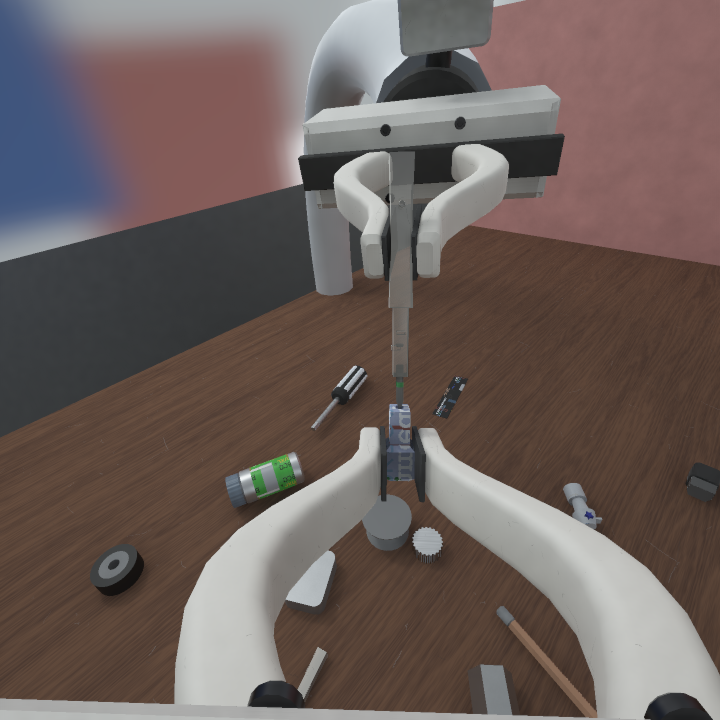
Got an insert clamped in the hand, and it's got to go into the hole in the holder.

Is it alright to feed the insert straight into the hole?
Yes. It's lined up and straight, so guide it straight in.
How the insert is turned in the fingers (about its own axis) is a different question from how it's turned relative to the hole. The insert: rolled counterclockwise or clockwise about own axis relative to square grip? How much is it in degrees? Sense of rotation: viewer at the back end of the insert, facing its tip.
Can't tell exactly from this view: somewhere between 25° clockwise and 16° counterclockwise. A closer look or another angle would help.
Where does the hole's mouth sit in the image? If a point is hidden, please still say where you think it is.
(399, 407)
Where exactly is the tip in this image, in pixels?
(399, 406)
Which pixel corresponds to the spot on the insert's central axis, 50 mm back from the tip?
(400, 247)
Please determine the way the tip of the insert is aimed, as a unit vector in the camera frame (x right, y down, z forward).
[0.01, 0.98, 0.18]
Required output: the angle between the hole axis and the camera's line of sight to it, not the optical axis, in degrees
73°
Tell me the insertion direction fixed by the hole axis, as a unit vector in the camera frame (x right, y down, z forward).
[0.00, 0.98, 0.18]
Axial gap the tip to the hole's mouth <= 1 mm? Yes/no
yes
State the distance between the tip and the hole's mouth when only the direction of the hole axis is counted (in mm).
0.2 mm
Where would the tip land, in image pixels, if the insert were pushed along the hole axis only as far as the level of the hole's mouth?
(399, 407)
